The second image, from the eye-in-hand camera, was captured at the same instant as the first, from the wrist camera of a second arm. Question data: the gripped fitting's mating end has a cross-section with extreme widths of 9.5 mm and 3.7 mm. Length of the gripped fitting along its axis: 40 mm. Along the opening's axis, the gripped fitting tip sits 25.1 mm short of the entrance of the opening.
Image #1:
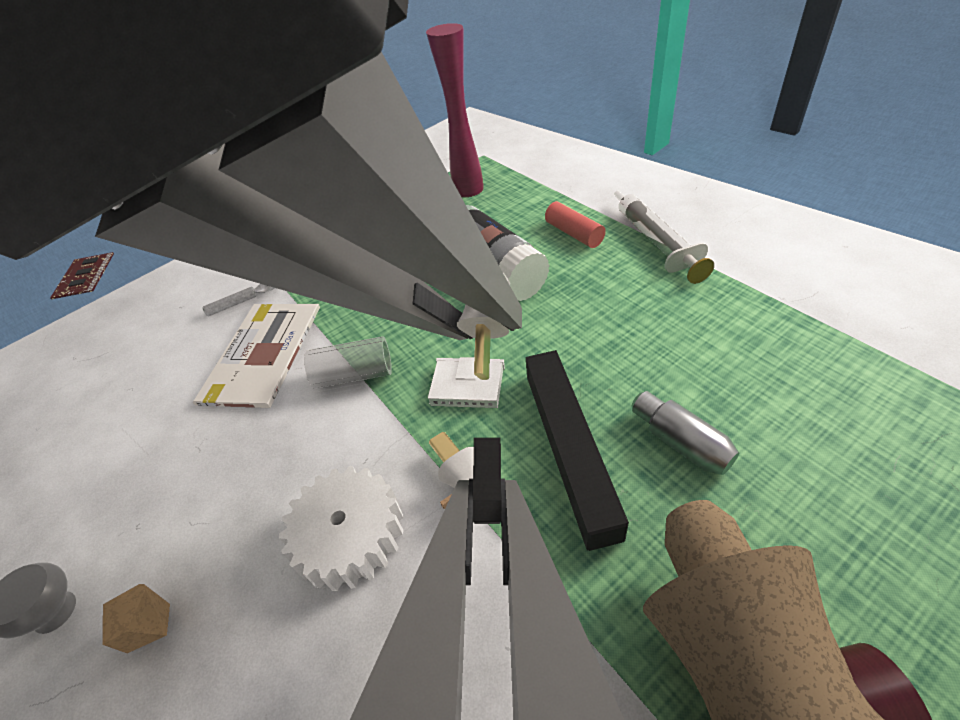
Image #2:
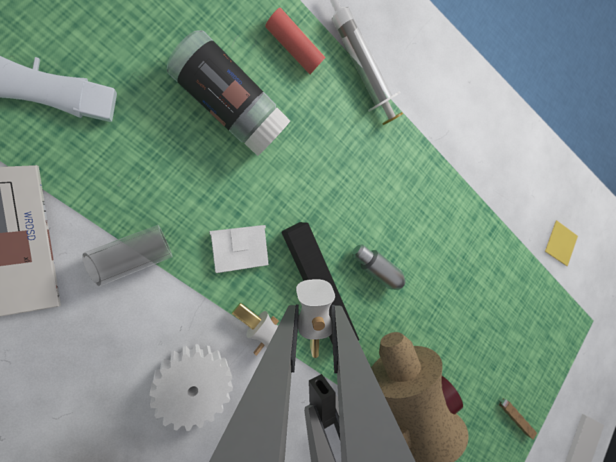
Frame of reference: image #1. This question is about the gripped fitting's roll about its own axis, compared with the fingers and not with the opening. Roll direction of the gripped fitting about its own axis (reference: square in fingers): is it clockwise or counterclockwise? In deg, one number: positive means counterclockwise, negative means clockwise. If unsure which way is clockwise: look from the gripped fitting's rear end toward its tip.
11
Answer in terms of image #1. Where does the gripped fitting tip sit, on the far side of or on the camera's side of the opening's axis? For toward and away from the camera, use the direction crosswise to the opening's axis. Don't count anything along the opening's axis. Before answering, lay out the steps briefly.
Image #1: tip at x=481, y=376, opening at x=487, y=441
Image #2: tip at x=314, y=351, opening at x=321, y=386
Let g be the gap along the axis, d the offset away from image #1's camera, and s the offset to the right in image #1
s ≈ -2.0 mm
In image #1 it looks 23.9 mm out along the axis: 0.98 g - 0.19 d = 23.9
In image #2 it looks 17.3 mm out along the axis: 0.62 g + 0.67 d + 0.4 s = 17.3
Solving: g = 25.1 mm, d = 3.8 mm
=> far side
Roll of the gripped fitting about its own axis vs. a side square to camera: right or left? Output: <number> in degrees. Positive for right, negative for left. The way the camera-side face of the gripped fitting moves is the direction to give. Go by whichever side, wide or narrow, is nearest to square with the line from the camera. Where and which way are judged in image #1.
-21
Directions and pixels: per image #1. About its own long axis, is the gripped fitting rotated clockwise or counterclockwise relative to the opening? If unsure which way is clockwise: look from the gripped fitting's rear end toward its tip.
clockwise
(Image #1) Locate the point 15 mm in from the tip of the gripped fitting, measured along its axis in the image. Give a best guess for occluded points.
x=482, y=339
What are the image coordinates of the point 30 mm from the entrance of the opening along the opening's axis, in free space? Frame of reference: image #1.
x=487, y=360
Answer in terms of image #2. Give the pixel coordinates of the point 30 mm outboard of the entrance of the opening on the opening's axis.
x=321, y=347
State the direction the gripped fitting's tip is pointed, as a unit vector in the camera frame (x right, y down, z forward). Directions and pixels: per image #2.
[-0.01, 0.90, 0.44]
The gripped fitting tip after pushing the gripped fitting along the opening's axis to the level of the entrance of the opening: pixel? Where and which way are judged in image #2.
x=315, y=383
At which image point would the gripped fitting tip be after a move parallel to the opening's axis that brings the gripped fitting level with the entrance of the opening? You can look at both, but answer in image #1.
x=481, y=444
